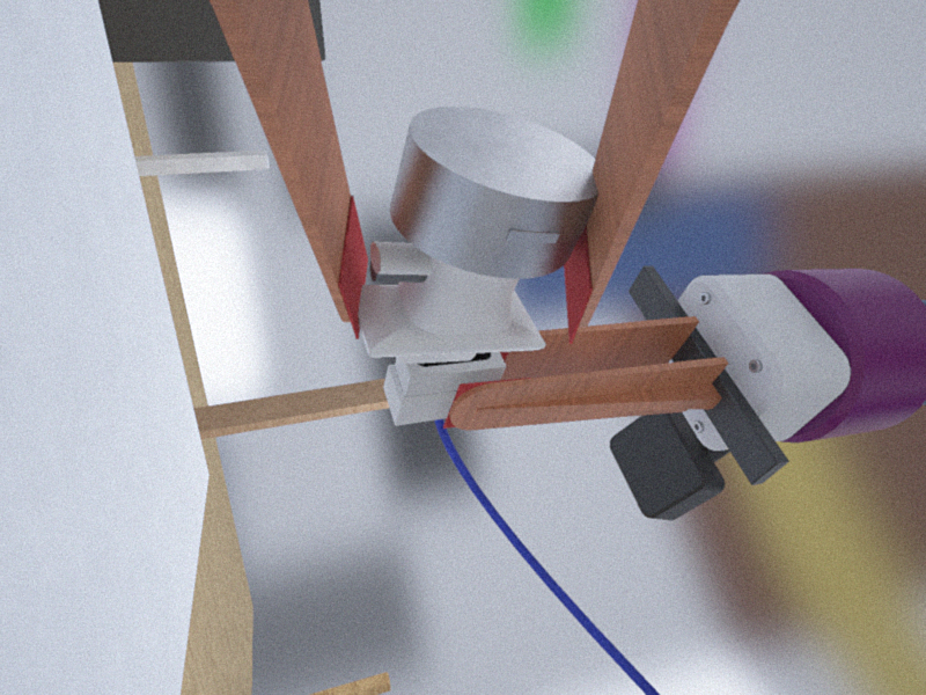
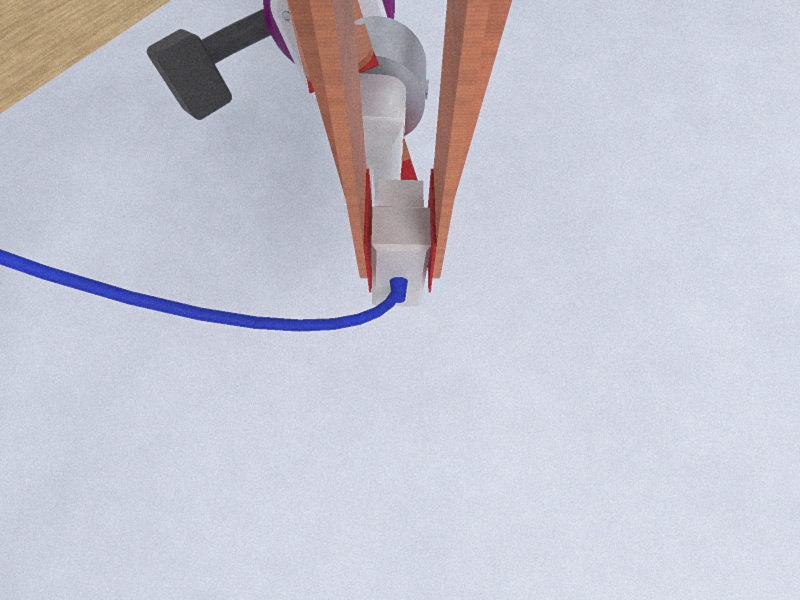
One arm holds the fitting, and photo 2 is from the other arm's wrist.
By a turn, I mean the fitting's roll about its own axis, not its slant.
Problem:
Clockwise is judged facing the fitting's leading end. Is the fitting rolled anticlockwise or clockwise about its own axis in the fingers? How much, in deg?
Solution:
21° clockwise

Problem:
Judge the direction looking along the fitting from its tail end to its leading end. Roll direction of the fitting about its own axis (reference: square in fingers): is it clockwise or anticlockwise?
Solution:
Anticlockwise

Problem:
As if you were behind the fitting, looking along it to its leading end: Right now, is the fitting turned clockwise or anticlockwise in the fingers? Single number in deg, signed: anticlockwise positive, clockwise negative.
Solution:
21

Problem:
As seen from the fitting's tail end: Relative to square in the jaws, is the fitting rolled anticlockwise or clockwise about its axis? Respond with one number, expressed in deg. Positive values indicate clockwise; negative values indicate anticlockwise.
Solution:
-21
